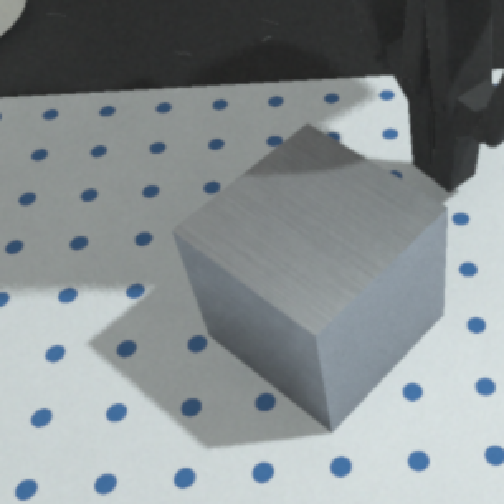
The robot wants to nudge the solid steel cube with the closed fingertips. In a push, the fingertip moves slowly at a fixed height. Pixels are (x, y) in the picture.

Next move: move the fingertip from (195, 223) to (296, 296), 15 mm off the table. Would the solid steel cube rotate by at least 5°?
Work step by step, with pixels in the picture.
In the picture, it goes mostly right.
The center of mass is at (319, 276). Projected to the push's height, it's at (322, 292).
The push's line passes below the center of mass.
Pushing right, below the center of mass, turns it counterclockwise.
Answer: Yes
